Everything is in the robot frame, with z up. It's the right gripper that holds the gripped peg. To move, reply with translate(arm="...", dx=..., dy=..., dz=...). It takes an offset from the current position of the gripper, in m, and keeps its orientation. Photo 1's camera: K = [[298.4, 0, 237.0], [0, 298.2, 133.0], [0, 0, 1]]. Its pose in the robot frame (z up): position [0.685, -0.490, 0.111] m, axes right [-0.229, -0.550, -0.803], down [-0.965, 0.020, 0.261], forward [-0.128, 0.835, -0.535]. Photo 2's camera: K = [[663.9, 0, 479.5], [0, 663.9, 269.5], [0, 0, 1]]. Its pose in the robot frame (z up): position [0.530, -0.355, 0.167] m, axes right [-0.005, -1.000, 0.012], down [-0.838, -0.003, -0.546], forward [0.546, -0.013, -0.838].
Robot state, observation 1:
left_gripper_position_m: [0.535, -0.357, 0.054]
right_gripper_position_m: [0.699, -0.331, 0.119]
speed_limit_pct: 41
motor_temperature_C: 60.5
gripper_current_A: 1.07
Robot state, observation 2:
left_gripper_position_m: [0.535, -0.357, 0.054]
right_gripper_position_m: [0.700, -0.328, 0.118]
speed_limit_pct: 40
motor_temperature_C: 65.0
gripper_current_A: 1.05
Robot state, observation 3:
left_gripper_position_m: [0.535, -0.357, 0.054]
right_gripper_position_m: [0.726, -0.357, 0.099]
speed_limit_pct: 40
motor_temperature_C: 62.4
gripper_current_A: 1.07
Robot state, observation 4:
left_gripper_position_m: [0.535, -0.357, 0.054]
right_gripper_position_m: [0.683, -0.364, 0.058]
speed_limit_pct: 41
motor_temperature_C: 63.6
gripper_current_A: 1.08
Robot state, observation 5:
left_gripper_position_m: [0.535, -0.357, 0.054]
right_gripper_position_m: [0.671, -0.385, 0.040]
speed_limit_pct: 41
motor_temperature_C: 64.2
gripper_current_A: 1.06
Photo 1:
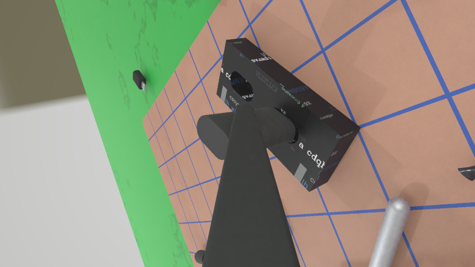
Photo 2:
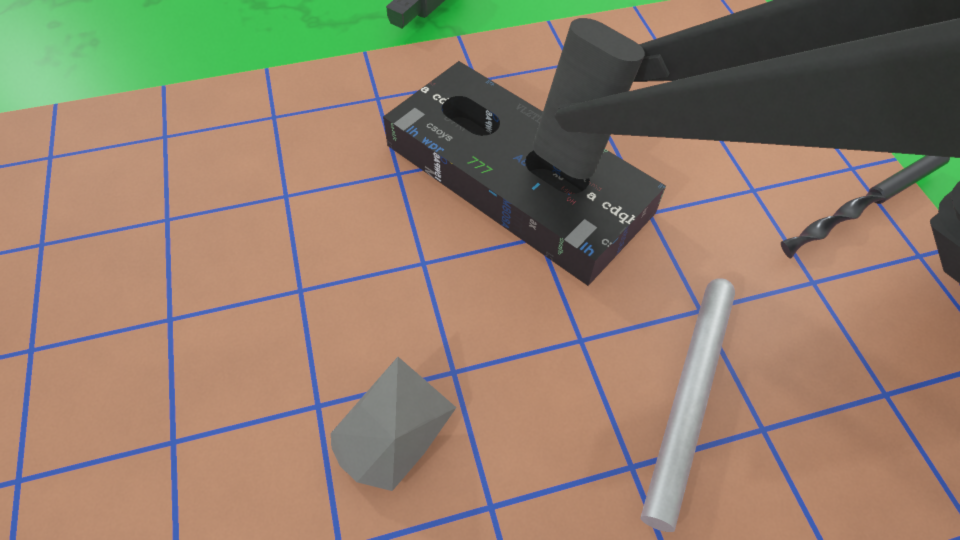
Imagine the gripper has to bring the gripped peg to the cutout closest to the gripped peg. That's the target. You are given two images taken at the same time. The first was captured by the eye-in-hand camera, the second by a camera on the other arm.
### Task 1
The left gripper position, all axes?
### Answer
[0.535, -0.357, 0.054]

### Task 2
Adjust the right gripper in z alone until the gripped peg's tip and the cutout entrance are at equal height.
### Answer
translate(arm="right", dx=0.000, dy=0.000, dz=-0.004)

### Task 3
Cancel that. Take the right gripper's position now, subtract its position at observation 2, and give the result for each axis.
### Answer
[-0.029, -0.057, -0.078]
